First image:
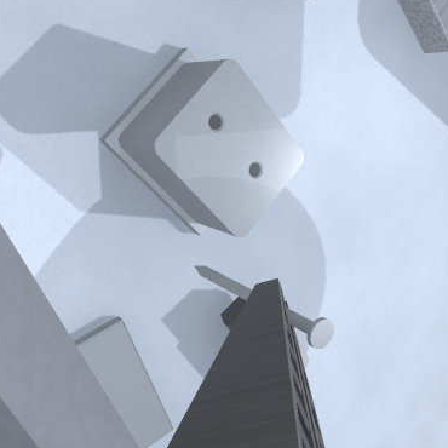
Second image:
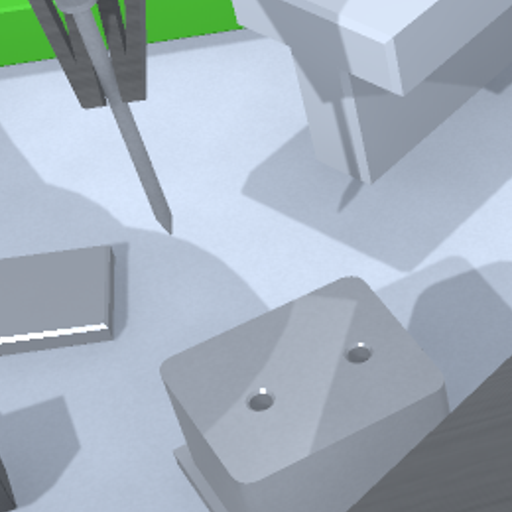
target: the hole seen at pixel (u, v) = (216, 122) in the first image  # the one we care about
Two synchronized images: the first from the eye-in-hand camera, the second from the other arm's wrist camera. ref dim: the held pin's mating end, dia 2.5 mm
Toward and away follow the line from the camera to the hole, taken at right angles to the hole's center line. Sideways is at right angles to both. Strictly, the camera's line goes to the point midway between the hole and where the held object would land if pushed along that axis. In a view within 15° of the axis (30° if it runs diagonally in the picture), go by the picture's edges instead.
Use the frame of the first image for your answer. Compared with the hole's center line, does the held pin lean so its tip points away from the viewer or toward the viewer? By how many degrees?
toward, 2°
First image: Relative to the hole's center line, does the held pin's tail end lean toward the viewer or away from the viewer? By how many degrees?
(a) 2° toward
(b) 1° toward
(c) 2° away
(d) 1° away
c
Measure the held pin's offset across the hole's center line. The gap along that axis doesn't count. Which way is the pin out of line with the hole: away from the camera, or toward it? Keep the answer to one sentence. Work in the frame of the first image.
It is out of line toward the camera.
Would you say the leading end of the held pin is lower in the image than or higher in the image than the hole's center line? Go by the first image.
lower
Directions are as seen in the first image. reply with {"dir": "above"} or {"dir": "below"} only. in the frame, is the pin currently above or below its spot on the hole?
{"dir": "below"}
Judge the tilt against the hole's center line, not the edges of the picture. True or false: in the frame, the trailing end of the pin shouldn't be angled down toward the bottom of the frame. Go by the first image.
True
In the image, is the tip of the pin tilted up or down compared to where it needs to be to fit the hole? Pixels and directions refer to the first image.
up
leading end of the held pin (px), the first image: (195, 266)
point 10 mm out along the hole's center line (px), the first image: (239, 124)
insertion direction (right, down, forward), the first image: [-0.60, -0.24, 0.76]
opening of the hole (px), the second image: (358, 352)
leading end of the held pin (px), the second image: (170, 234)
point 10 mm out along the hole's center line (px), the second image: (347, 307)
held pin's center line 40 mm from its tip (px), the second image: (84, 19)
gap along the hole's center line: 9.6 mm
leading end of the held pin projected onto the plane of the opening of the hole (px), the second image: (185, 278)
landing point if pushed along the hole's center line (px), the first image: (176, 257)
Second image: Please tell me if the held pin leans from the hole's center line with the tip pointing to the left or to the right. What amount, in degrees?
right, 2°
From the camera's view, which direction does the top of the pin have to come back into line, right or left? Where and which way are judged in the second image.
Right
